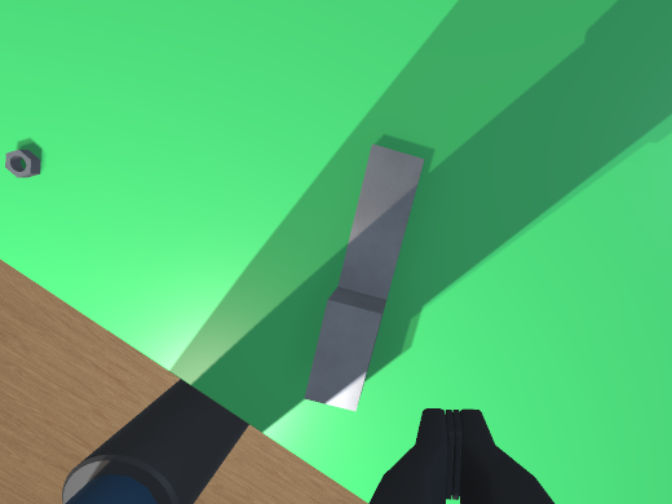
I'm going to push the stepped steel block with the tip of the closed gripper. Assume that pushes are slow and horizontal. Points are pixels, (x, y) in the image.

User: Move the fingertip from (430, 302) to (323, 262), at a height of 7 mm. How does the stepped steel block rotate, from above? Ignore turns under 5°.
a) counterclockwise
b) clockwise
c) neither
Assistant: a
